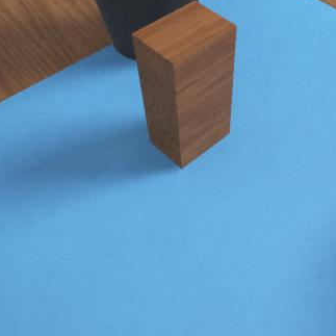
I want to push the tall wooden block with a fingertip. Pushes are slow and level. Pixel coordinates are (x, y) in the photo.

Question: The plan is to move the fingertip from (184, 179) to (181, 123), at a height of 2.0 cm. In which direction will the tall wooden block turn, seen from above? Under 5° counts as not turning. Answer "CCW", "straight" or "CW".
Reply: CW
